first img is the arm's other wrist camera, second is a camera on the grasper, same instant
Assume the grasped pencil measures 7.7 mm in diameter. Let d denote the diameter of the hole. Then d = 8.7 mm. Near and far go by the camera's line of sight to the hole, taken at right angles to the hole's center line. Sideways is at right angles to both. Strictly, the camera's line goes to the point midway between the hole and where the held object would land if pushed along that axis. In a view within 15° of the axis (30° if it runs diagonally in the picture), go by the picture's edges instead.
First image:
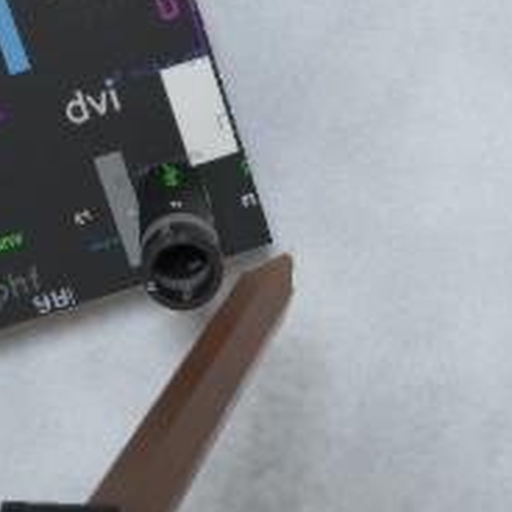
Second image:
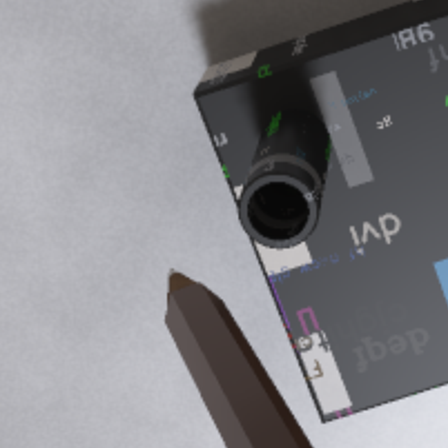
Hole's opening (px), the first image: [182, 273]
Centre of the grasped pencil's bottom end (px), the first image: [290, 252]
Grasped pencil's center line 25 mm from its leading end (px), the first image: [251, 315]
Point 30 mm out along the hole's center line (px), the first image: [192, 350]
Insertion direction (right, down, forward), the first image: [-0.05, -0.33, 0.94]
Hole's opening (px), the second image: [278, 211]
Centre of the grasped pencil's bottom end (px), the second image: [171, 271]
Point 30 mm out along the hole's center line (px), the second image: [260, 280]
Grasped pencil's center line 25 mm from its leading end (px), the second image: [204, 329]
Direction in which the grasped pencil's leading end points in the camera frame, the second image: [-0.34, -0.30, 0.89]
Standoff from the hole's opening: 8.8 mm
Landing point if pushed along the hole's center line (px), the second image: [180, 251]
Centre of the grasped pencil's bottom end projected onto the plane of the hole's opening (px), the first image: [284, 232]

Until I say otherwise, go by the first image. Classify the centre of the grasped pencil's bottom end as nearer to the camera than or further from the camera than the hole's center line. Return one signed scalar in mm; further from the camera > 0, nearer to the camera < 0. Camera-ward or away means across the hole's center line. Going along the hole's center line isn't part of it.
-2.5

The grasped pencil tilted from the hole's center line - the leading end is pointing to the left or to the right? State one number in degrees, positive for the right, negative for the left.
16.4

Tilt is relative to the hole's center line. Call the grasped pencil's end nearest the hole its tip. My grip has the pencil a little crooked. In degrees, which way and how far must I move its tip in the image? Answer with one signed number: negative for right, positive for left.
16.4°
